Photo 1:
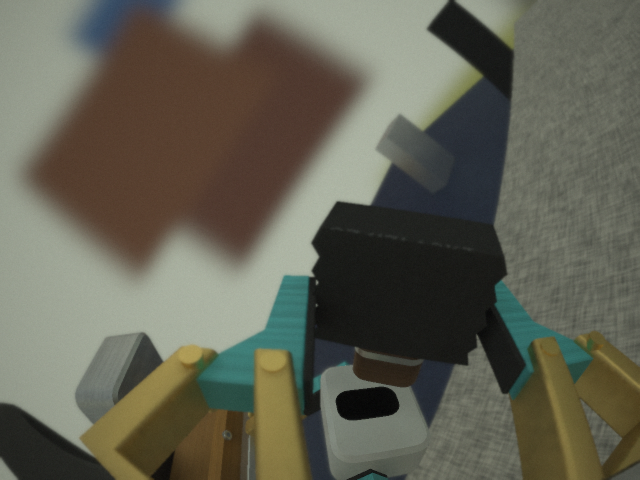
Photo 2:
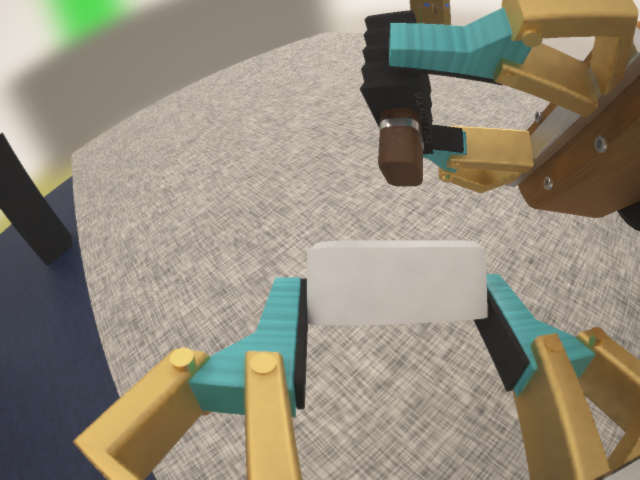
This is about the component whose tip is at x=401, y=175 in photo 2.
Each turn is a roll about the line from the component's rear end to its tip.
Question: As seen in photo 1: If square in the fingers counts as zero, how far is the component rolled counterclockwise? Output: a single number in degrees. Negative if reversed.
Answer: -16
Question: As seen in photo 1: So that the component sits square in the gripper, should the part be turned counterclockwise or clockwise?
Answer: counterclockwise
